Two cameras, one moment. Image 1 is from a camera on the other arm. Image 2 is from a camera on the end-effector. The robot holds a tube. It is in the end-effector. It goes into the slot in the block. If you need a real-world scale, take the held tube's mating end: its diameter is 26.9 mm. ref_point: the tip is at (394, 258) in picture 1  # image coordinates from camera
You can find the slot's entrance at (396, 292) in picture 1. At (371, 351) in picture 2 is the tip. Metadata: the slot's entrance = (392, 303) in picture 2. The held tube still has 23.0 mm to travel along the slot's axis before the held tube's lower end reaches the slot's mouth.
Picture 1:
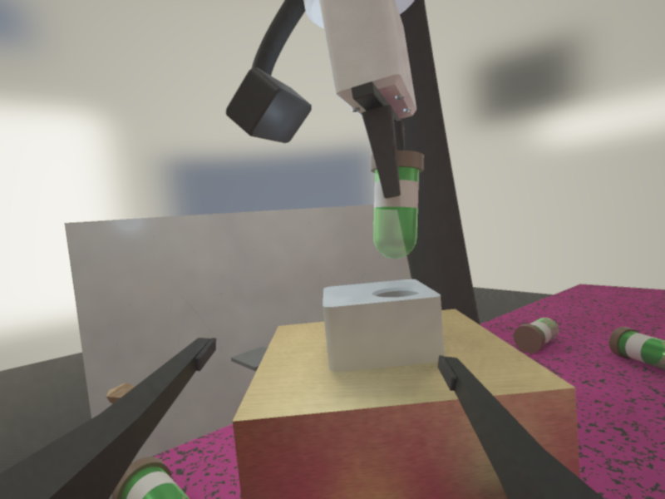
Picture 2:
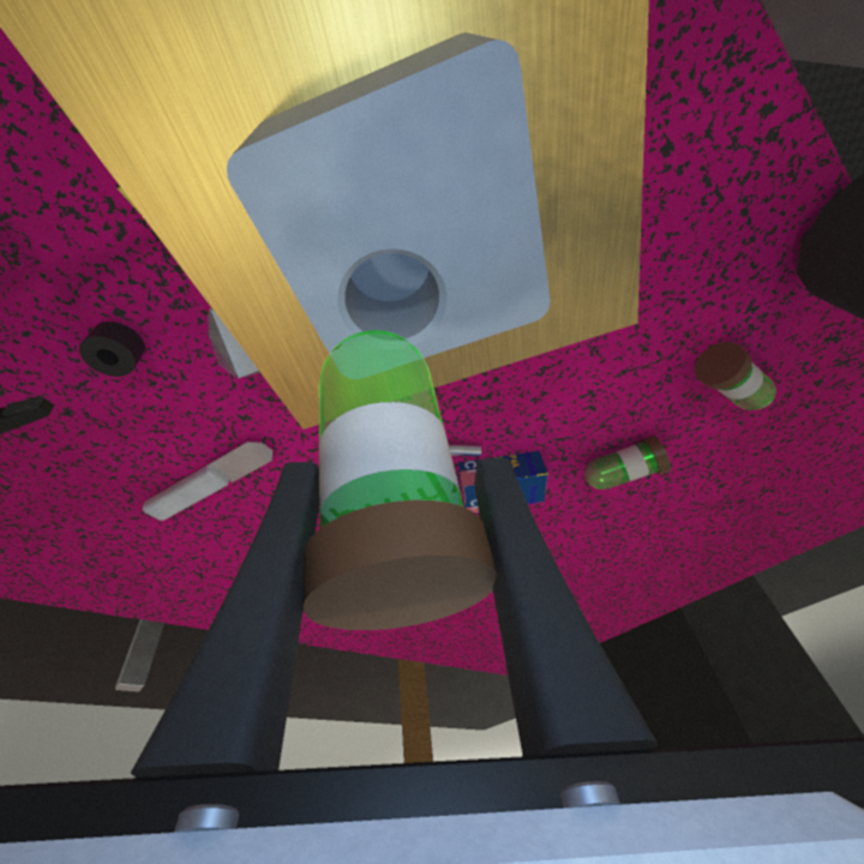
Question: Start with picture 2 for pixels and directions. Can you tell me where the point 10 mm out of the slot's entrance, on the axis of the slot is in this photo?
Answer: (394, 320)
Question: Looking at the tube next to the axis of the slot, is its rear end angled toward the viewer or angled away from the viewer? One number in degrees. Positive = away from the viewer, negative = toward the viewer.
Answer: 5.8
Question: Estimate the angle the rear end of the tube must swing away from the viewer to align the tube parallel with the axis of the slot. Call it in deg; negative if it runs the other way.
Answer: -5.8
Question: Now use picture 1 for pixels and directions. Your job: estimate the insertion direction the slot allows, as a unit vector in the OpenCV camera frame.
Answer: [0.09, 0.99, 0.07]
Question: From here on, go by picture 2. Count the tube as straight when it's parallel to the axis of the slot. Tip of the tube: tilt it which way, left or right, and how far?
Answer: 3.5° to the right
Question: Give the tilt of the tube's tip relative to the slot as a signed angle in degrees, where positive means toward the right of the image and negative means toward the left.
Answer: -3.5°
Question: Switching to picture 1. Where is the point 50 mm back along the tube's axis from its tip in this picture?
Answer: (396, 178)
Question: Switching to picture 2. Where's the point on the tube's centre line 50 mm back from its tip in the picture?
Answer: (393, 524)
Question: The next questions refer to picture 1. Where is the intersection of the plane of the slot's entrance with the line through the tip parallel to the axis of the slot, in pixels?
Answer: (397, 294)
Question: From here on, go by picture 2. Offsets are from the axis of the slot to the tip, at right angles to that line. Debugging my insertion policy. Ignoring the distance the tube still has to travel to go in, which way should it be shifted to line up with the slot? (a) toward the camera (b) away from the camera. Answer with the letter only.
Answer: a
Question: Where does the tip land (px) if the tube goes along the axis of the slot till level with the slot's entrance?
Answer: (370, 307)
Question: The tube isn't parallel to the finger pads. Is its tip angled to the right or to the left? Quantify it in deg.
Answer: Left, 6.4 degrees
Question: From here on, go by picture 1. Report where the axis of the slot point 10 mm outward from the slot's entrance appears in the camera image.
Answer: (395, 276)
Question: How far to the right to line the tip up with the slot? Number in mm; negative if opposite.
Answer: 0
